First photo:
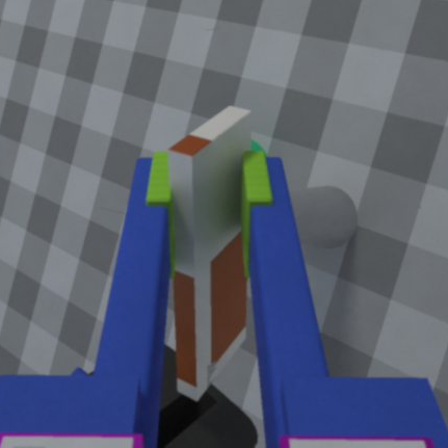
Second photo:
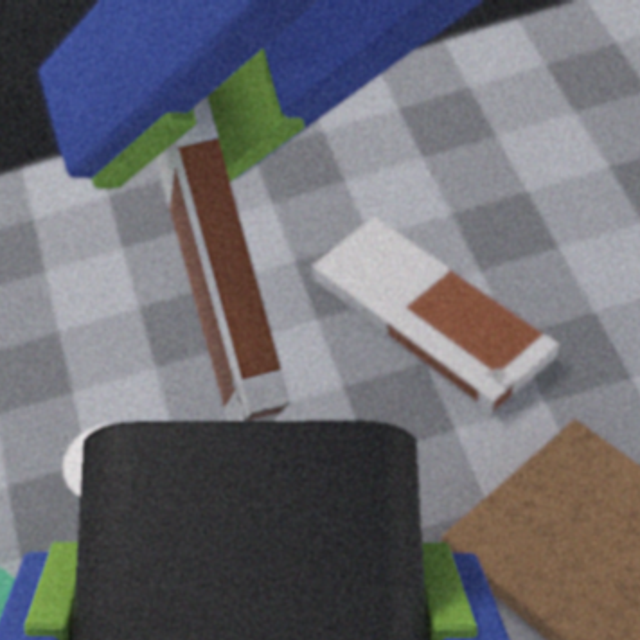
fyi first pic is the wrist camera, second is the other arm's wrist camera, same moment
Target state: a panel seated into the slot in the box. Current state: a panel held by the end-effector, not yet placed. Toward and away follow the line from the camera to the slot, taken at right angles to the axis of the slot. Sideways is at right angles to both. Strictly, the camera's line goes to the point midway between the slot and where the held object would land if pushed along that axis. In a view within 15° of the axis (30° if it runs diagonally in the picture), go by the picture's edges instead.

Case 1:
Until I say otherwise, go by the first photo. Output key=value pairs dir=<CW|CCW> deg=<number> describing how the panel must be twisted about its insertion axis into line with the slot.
dir=CW deg=5

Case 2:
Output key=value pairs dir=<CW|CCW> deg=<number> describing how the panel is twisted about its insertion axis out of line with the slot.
dir=CCW deg=5

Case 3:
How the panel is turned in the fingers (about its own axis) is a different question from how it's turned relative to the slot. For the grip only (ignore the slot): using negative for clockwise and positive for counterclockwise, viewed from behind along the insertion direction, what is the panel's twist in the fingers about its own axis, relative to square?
-32°

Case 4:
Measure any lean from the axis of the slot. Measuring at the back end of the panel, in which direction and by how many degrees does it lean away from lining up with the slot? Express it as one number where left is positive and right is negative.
+19°

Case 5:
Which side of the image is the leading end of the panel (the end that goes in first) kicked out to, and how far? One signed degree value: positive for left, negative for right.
-19°

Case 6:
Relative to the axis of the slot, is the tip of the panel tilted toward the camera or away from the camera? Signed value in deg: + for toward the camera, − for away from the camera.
-12

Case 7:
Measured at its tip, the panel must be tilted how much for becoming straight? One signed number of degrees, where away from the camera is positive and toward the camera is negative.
-12°

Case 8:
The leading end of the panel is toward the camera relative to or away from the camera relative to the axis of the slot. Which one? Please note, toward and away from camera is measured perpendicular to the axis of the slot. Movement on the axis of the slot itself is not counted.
Away

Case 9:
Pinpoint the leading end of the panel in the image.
[213, 364]

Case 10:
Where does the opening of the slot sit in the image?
[179, 415]

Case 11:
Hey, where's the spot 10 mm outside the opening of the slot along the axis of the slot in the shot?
[193, 386]

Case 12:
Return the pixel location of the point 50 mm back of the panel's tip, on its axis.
[212, 197]

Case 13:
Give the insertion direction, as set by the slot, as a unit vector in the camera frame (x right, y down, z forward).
[-0.36, 0.85, 0.38]

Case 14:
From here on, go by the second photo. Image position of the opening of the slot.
[265, 481]

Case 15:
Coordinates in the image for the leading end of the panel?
[259, 422]

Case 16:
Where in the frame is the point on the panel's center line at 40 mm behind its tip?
[187, 158]

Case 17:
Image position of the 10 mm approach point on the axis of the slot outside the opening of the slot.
[265, 412]

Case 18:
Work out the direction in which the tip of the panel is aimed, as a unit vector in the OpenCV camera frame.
[0.26, 0.96, -0.04]

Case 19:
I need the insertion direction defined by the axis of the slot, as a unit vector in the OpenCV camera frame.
[-0.01, 0.95, -0.32]

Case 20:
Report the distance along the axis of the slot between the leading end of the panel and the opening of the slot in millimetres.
12.3 mm

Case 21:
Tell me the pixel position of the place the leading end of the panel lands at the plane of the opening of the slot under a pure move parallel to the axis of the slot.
[259, 502]

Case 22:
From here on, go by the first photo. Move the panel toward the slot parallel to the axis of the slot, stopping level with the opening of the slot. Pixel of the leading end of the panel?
[195, 398]
